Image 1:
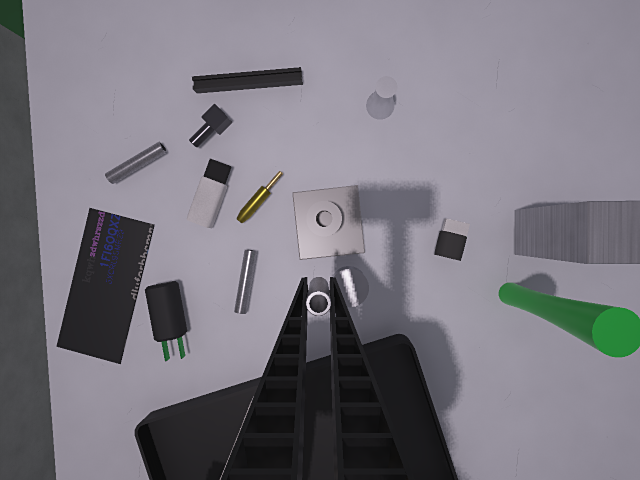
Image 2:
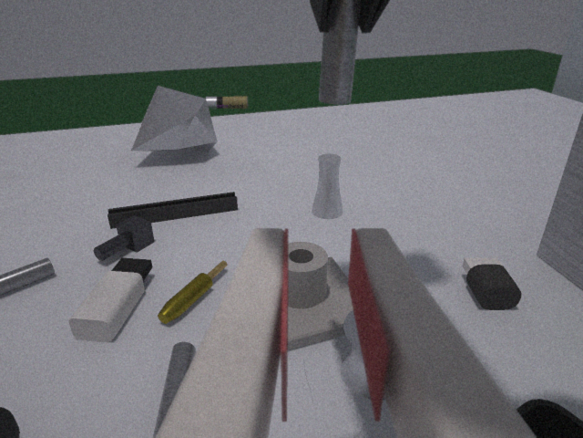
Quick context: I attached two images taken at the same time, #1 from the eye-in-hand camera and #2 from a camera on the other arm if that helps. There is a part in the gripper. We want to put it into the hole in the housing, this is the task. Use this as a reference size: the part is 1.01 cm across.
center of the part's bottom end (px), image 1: (318, 286)
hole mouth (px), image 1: (324, 218)
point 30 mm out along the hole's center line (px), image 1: (322, 217)
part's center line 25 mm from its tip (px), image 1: (318, 293)
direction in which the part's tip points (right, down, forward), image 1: [0.00, -0.02, 1.00]
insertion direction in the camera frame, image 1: [0.04, -0.02, 1.00]
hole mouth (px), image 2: (301, 256)
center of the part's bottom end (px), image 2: (334, 100)
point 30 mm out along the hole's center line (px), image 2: (301, 200)
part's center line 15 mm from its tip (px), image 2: (339, 49)
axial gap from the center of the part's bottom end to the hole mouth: 0.084 m
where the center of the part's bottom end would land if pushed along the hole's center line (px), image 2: (325, 306)
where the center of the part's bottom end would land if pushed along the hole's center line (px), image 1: (324, 270)
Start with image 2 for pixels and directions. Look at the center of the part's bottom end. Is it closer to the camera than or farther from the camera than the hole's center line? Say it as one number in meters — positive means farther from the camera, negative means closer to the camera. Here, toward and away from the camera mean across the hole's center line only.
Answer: -0.036
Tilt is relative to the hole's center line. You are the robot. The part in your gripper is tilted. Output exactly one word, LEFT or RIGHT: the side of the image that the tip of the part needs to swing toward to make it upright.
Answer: RIGHT
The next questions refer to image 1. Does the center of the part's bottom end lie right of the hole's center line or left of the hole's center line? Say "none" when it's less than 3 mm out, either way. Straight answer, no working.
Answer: none
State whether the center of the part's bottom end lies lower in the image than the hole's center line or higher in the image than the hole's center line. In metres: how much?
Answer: 0.038 m lower
